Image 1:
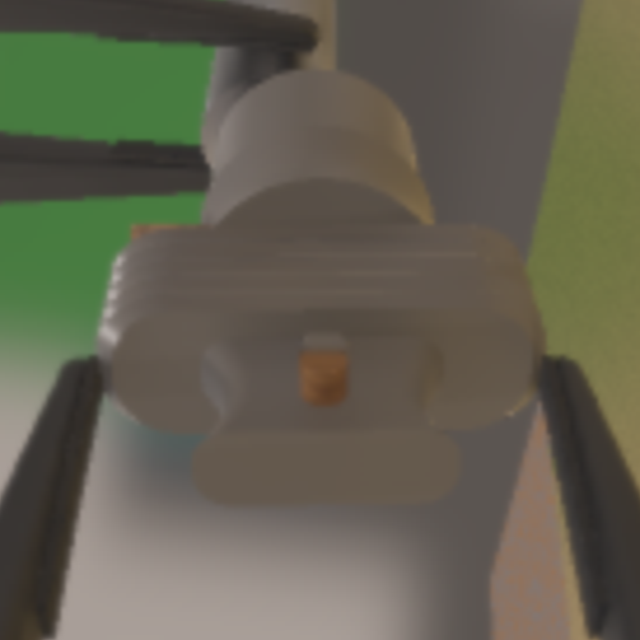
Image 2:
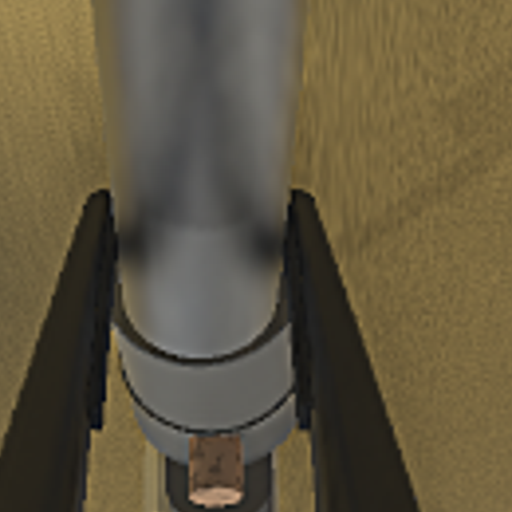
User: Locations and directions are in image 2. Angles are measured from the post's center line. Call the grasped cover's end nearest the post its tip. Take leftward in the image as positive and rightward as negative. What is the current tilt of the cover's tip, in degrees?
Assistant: 4°

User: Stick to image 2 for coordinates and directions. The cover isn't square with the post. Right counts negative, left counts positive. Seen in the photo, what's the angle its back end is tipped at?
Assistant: -4°

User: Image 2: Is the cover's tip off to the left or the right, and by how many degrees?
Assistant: The left, 4°

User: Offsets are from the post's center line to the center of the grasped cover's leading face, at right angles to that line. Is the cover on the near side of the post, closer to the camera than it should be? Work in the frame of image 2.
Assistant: No

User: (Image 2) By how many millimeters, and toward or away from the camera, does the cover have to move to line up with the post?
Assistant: 6.3 mm toward the camera.

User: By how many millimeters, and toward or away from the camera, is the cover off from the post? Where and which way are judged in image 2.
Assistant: 6.3 mm away from the camera.
